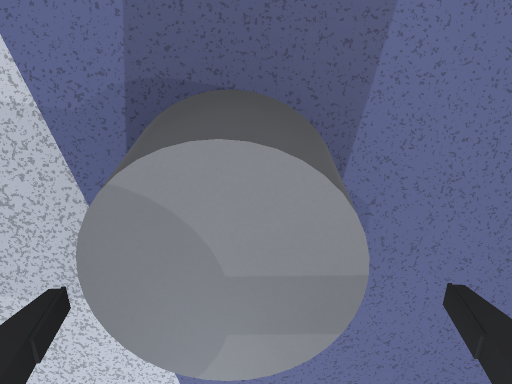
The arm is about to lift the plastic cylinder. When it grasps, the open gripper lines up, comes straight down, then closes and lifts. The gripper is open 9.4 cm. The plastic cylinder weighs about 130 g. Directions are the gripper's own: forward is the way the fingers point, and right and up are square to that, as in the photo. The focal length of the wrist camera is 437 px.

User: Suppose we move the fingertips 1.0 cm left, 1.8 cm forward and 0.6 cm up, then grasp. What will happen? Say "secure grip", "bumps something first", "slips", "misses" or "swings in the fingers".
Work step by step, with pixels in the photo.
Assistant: Open fingertips: (53, 239) and (388, 236)
Their height above the table: 1.7 cm
Way in: clear.
The fingers overlap it by 2.5 cm from their tips.
Width at the pads: 6.4 cm
Once gripped, the pads press on it about 5° from head-on.
Weight: about 130 g
Center of mass: (228, 228), 0.5 cm horizontally from the middle of where it's gripped
The pads can hold that.
Answer: secure grip

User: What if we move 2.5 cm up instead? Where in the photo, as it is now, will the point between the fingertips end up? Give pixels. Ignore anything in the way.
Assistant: (255, 206)

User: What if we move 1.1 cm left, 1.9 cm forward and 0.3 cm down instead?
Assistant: (219, 260)
